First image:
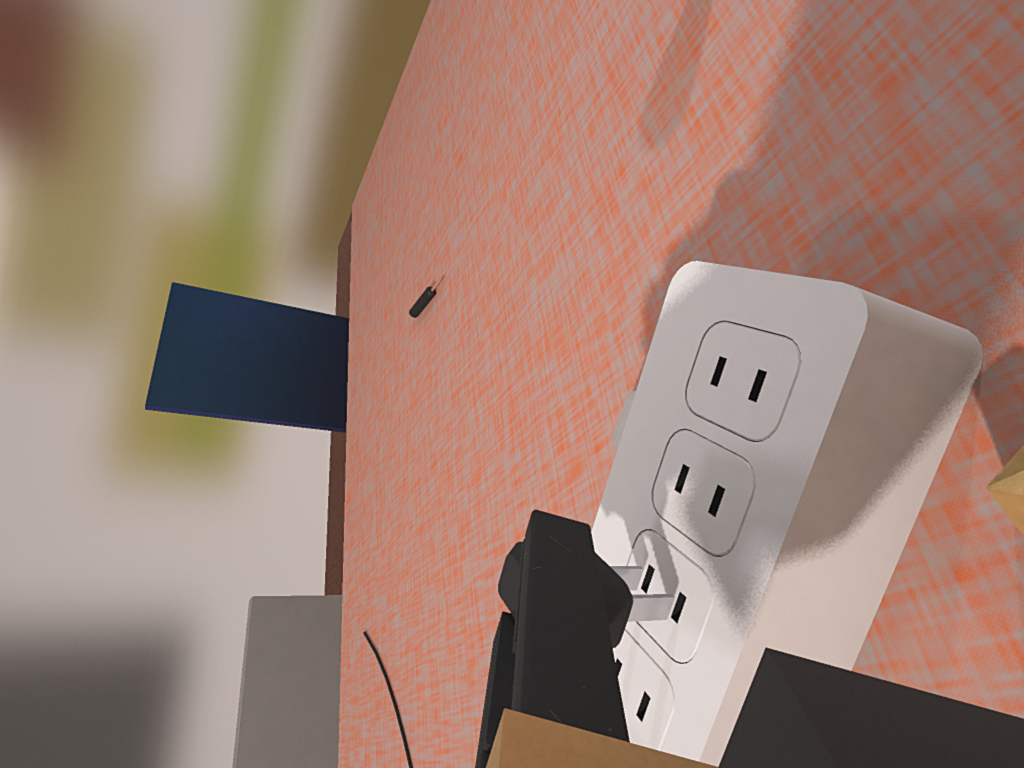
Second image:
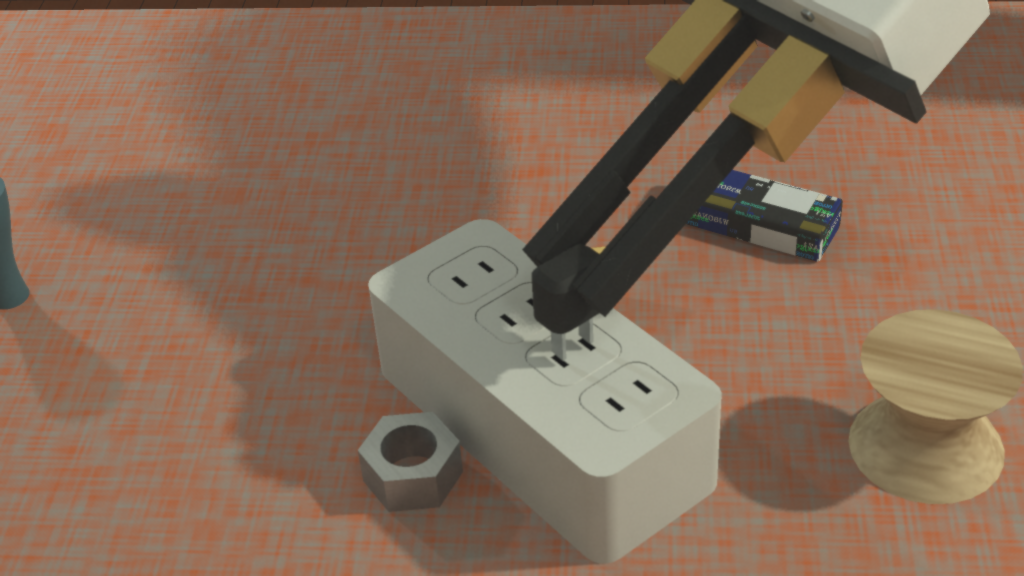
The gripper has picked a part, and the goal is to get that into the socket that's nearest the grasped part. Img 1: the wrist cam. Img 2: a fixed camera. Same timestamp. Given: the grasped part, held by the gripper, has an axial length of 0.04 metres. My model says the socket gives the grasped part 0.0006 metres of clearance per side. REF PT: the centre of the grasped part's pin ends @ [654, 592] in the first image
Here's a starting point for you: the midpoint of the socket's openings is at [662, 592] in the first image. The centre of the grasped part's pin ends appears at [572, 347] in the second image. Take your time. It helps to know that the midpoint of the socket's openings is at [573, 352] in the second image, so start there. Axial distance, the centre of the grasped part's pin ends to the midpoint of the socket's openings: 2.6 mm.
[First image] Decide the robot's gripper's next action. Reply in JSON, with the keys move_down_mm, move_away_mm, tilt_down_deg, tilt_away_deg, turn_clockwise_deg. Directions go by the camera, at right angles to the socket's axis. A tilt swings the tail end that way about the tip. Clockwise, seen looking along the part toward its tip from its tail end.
{"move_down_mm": 0.2, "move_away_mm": -0.1, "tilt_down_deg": 0, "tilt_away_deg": 0, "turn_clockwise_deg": 0}

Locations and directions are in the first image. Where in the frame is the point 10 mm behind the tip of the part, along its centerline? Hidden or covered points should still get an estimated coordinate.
[623, 592]

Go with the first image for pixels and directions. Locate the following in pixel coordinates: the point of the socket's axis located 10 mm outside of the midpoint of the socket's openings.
[632, 593]

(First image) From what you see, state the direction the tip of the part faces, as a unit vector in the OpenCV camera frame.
[0.87, 0.15, 0.47]

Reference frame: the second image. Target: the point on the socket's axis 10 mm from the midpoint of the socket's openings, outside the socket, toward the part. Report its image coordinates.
[572, 332]

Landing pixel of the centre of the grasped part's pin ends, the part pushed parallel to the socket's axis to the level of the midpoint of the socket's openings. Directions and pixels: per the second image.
[572, 352]

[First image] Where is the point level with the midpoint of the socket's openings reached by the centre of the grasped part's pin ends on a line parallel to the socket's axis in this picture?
[662, 591]
